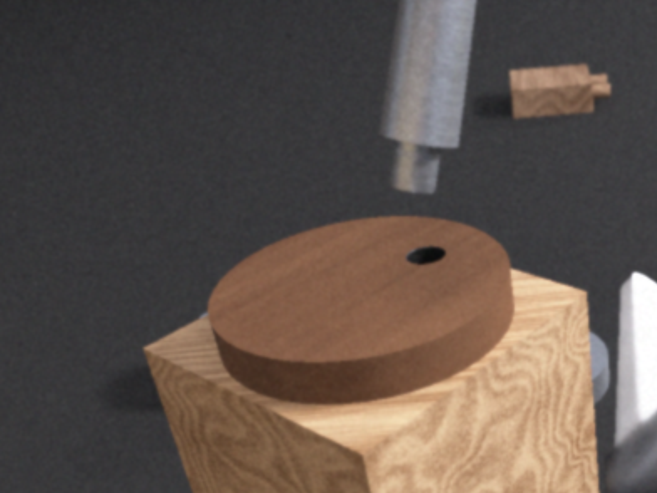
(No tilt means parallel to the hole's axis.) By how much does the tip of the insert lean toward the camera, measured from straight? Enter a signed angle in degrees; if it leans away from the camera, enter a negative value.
13°

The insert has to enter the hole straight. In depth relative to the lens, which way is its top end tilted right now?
Away from the lens

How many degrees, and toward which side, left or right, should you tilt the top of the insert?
17 degrees, left

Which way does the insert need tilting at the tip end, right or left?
Right

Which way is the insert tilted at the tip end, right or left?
Left

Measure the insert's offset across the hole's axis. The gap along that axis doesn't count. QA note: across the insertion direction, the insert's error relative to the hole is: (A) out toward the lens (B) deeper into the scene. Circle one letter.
A

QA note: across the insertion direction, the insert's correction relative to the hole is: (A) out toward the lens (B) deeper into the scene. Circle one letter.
B

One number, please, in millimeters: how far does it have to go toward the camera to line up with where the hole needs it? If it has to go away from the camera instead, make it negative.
-29.9 mm
